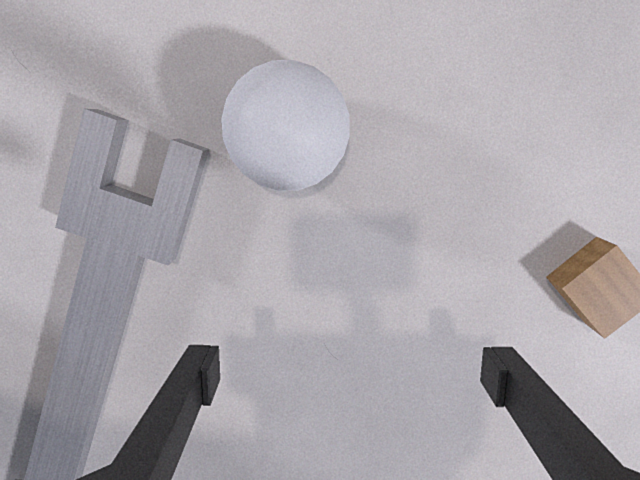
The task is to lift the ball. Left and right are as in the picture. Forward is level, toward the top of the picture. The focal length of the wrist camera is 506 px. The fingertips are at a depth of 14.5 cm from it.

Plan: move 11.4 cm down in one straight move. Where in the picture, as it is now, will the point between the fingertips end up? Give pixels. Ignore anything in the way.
(336, 256)

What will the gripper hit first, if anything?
The table
